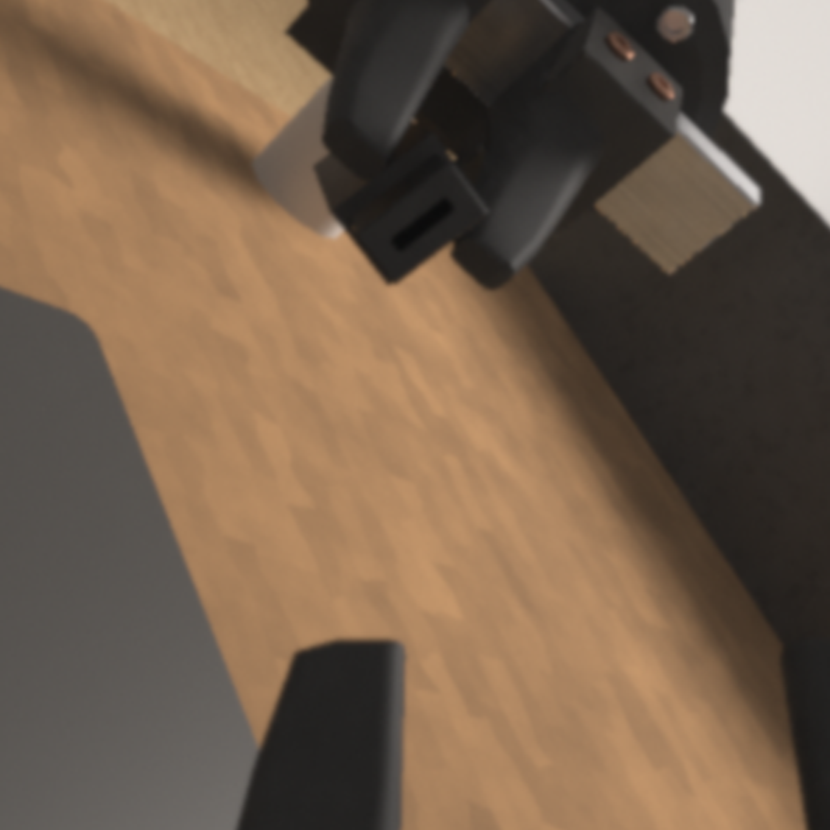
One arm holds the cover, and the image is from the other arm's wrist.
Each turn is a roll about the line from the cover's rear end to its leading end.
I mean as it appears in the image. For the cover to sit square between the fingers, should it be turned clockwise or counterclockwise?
counterclockwise

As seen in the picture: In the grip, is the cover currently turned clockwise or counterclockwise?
clockwise

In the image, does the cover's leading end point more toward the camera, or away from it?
toward
